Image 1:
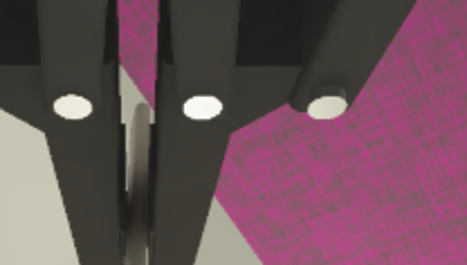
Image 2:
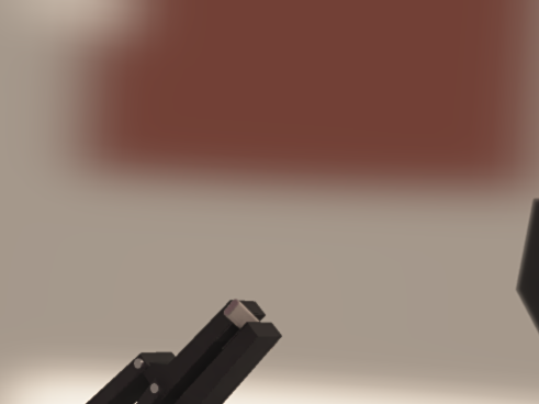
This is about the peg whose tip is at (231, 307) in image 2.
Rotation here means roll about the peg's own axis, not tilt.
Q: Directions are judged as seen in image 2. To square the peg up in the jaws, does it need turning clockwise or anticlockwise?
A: Clockwise
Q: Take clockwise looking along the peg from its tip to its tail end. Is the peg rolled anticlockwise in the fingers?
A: Yes
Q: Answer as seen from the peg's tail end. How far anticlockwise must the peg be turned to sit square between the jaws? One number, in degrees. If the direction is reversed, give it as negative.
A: 12
